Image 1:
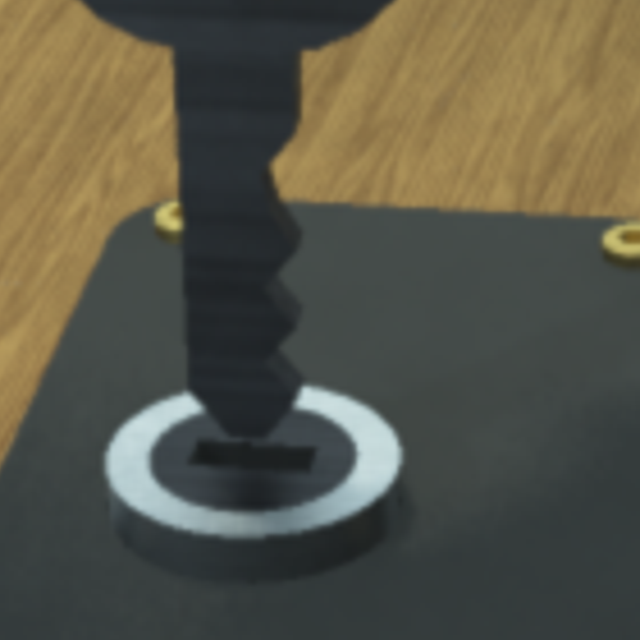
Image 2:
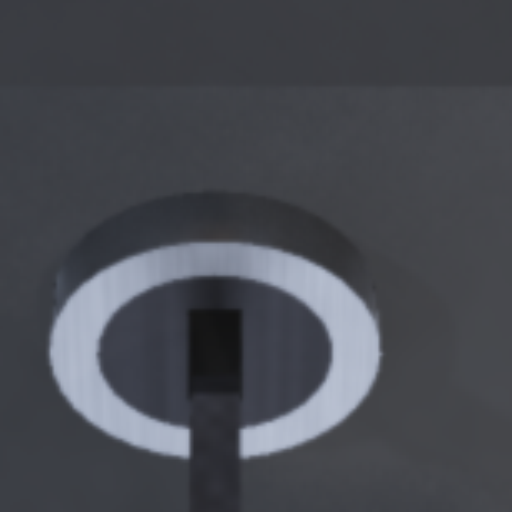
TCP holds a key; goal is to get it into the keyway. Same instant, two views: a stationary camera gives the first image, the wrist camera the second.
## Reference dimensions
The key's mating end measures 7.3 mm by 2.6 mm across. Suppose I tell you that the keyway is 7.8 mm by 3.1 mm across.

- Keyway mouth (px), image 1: (252, 456)
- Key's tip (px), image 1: (251, 428)
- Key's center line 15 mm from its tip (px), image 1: (243, 214)
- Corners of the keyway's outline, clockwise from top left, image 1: (197, 440), (317, 448), (309, 473), (187, 465)
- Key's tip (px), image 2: (215, 387)
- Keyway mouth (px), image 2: (215, 355)
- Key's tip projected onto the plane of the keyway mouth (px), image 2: (215, 355)
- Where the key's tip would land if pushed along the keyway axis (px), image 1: (252, 456)
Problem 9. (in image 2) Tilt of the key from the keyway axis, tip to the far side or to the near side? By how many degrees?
0.0°
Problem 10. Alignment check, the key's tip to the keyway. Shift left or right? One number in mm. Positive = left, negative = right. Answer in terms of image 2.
0
